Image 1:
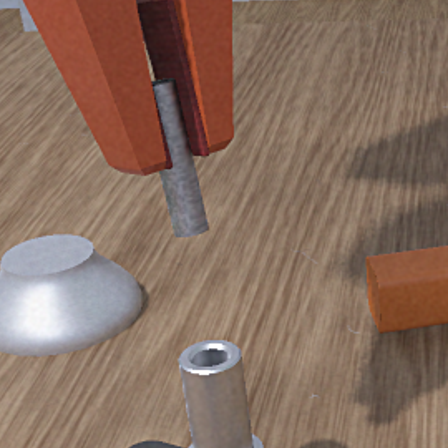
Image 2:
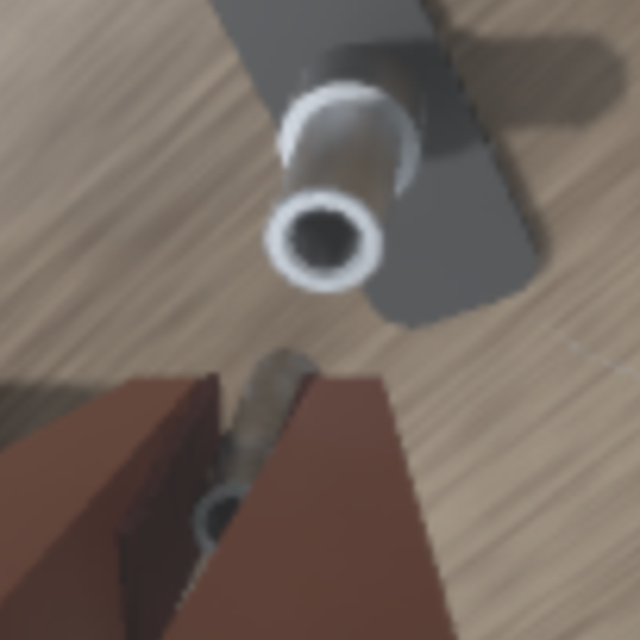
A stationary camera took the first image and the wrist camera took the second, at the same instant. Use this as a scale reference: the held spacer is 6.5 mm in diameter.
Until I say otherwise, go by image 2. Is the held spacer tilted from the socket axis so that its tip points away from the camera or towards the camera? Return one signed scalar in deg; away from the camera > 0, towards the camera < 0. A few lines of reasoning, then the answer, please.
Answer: Tip at (286, 383)
20 mm back along its center line: (250, 480)
If it were straight, that would be at (248, 523)
The difference has a component of 39.3 px towards the camera
At about 10.29 px/mm, that's 39.3 / 10.29 = 3.8 mm
Its rear end leans asin(3.8 / 20) = 11° that way, so its tip points away from the camera
Answer: 11
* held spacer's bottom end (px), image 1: (191, 231)
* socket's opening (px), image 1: (209, 355)
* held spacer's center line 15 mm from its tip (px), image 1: (173, 151)
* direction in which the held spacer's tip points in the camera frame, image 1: [0.16, 0.91, 0.38]
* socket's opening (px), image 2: (323, 243)
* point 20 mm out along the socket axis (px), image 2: (296, 343)
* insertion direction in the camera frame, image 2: [0.00, -0.46, 0.89]
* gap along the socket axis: 26.8 mm
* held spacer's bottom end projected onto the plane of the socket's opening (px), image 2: (324, 243)
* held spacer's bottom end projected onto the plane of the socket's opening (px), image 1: (210, 354)
